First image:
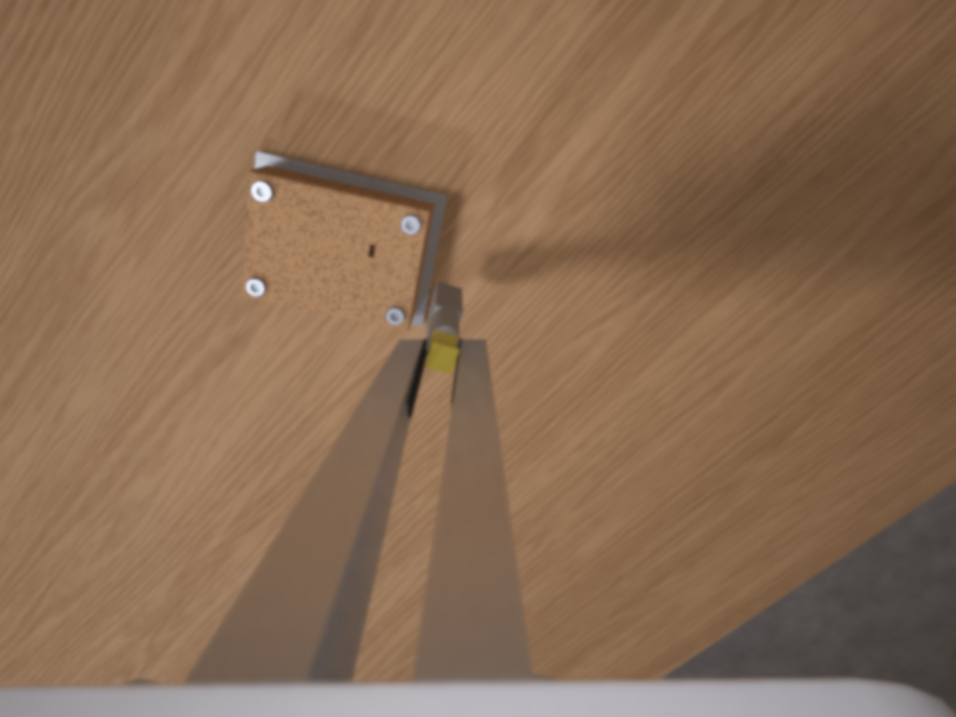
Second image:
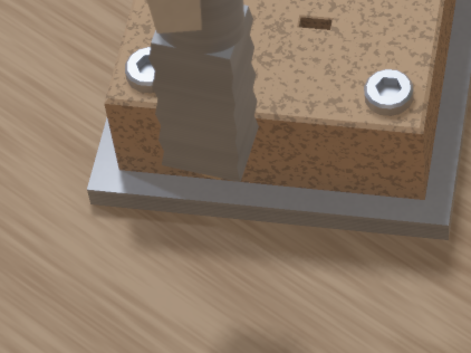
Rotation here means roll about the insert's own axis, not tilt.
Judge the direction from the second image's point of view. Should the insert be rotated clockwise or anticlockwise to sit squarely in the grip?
Anticlockwise
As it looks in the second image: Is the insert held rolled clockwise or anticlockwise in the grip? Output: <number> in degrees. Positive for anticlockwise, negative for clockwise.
-18
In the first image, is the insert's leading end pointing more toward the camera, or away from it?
Away
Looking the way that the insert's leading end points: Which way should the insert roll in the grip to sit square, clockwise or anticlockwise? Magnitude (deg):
18 degrees anticlockwise
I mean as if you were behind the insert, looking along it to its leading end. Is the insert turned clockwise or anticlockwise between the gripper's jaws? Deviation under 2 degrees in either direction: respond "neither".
Clockwise
